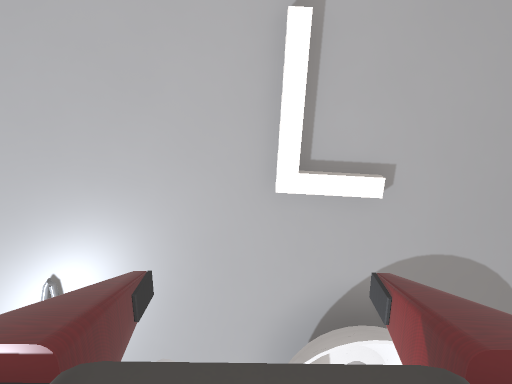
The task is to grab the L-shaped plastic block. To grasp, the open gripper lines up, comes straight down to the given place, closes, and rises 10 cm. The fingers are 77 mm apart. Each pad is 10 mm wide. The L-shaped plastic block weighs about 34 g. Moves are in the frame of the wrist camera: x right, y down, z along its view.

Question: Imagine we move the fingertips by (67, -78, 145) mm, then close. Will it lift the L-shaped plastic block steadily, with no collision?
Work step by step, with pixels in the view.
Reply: Open fingertips: (294, 133) and (394, 133)
Their height above the table: 5 mm
Way in: a finger hits the L-shaped plastic block at (295, 127).
Answer: No

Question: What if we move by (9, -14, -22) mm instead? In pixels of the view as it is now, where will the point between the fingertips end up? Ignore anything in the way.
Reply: (293, 255)

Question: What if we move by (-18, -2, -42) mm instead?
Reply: (188, 322)

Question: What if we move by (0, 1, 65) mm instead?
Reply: (259, 253)

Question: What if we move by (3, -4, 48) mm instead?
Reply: (265, 249)
